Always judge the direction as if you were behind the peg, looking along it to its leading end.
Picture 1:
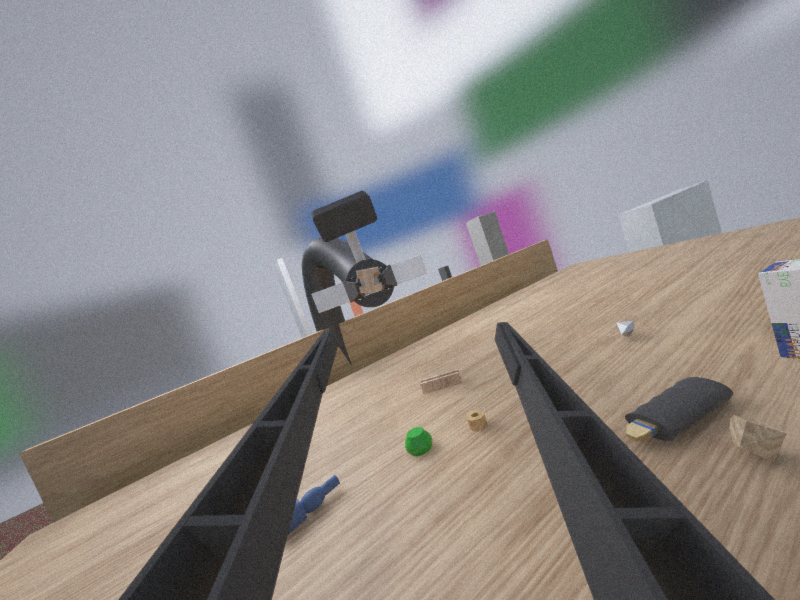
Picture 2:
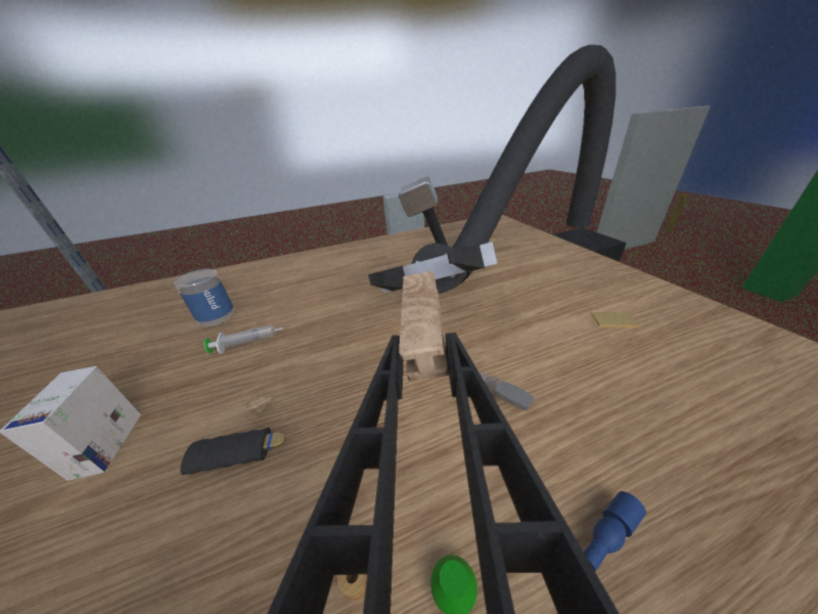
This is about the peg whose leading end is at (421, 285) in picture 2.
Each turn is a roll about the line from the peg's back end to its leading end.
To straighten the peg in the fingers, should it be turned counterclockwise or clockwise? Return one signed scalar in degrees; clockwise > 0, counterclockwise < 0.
9

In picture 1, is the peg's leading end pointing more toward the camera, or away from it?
Toward
